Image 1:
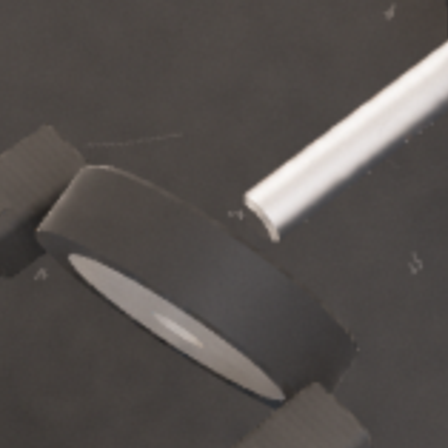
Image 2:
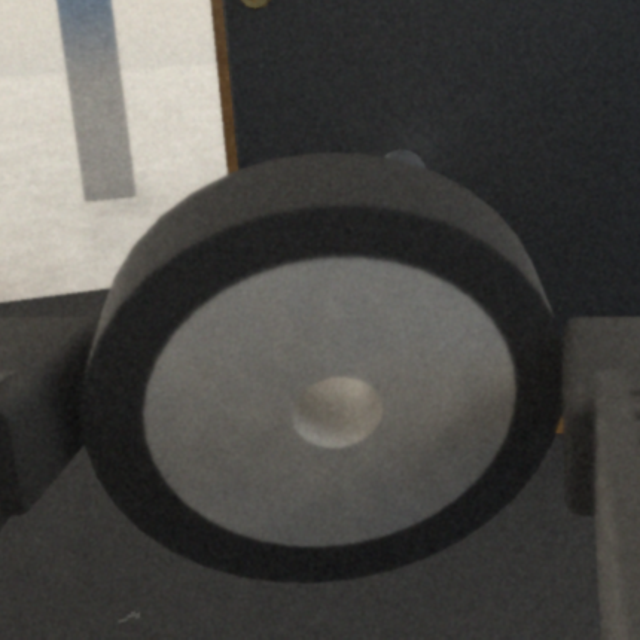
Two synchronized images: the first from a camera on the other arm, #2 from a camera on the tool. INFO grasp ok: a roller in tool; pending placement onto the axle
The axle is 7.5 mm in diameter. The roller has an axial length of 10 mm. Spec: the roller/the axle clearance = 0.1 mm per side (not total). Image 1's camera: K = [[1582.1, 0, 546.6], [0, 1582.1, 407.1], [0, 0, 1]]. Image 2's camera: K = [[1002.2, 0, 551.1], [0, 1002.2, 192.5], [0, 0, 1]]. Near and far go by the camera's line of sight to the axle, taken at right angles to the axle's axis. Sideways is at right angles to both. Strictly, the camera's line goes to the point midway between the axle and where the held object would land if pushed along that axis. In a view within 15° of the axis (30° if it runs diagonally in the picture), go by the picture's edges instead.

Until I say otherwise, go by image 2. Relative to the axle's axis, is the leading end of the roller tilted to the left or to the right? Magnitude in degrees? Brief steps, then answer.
Leading end at (333, 342)
10 mm back along its center line: (337, 409)
If it were straight, that would be at (309, 392)
The difference has a component of 33.2 px to the right
At about 11.51 px/mm, that's 33.2 / 11.51 = 2.9 mm
Its tail end leans asin(2.9 / 10) = 17° that way, so its leading end points to the left
=> 17 degrees left
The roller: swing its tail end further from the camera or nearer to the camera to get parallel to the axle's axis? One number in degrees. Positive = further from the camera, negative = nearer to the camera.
-4
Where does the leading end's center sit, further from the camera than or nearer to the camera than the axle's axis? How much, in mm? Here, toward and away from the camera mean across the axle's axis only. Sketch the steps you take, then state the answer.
Image 2: leading end at (333, 342), axle at (324, 322)
Image 1: leading end at (224, 262), axle at (255, 222)
Let g be the gap along the axis, d the offset away from image 2's camera, and s the offset to the right in image 2
s ≈ 1.7 mm
In image 2 it looks 1.4 mm out along the axis: 0.46 g + 0.89 d - 0.02 s = 1.4
In image 1 it looks 6.3 mm out along the axis: 0.96 g + 0.27 d - 0.01 s = 6.3
Solving: g = 7.2 mm, d = -2.1 mm
=> 2.1 mm nearer
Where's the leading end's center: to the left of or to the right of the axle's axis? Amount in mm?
1.7 mm right
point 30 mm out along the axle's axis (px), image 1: (69, 364)
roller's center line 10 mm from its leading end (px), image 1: (179, 326)
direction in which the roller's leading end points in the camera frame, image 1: [0.52, -0.83, 0.22]
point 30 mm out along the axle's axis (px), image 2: (237, 488)
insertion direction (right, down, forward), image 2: [0.00, -0.29, 0.96]
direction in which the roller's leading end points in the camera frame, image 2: [-0.23, -0.46, 0.86]
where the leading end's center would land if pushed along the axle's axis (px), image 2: (347, 312)
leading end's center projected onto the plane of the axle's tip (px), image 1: (267, 229)
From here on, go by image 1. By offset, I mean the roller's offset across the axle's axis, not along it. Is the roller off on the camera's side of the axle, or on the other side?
the camera's side
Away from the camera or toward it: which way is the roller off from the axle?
toward
